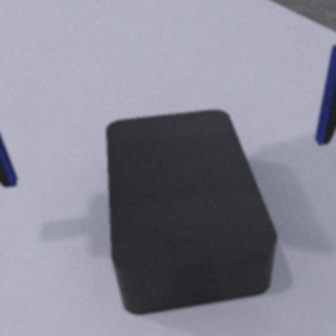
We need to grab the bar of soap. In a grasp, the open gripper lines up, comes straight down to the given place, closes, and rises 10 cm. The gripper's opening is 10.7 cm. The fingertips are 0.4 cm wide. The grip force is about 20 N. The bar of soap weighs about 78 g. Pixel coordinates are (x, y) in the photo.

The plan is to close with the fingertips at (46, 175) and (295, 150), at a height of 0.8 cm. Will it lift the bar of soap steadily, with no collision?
Yes.
